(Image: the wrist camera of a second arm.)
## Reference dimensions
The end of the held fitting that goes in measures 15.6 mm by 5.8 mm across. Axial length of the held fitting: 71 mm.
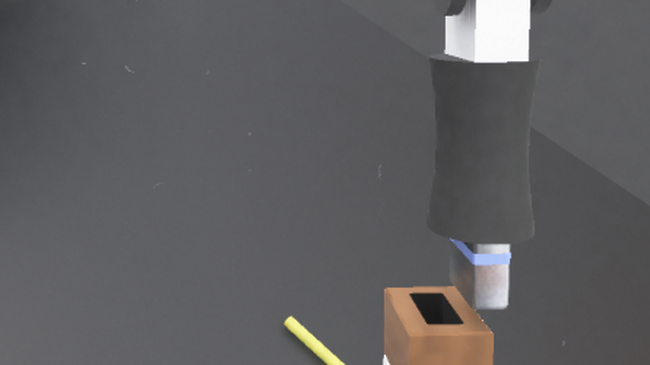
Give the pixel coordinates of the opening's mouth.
(435, 308)

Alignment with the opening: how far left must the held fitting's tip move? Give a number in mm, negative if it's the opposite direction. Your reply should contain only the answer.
+6.7

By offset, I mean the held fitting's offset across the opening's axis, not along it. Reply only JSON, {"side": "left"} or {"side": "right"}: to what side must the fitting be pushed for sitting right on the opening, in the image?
{"side": "left"}

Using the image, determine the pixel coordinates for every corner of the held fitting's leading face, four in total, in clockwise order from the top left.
(449, 280), (481, 279), (507, 309), (472, 309)

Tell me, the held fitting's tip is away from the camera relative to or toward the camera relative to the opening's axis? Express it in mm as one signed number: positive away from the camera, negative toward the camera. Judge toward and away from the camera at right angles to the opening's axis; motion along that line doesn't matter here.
-2.7

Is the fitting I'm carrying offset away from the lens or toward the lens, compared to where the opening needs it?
It's offset toward the lens.

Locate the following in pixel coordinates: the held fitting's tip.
(477, 293)

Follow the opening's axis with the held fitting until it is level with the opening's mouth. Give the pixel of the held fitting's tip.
(476, 316)

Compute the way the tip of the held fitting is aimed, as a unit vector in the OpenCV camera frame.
[0.01, 0.99, 0.16]

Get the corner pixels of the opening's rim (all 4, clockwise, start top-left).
(408, 293), (442, 292), (465, 324), (427, 325)

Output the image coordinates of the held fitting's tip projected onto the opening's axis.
(435, 286)

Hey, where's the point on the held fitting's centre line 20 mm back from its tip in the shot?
(480, 173)

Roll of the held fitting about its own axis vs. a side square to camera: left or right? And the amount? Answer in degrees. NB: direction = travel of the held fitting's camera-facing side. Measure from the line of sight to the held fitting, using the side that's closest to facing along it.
15.5 degrees right

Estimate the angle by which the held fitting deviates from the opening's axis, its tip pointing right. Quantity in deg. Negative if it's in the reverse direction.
0.0

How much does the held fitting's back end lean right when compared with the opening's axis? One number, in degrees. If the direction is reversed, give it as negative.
0.0
